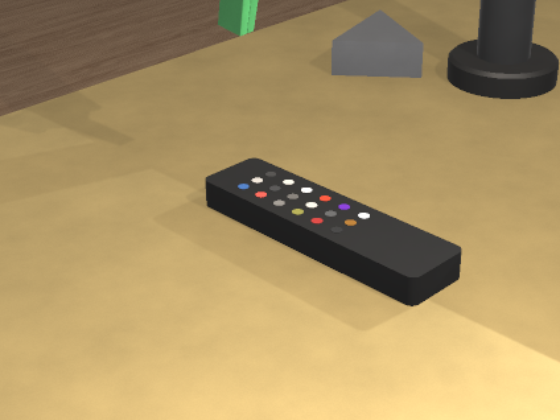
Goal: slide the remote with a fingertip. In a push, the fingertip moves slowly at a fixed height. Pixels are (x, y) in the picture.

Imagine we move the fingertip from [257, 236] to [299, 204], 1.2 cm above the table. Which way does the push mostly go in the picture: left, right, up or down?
right

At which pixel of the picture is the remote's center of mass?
[325, 225]

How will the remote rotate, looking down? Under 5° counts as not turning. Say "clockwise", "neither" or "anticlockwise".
clockwise
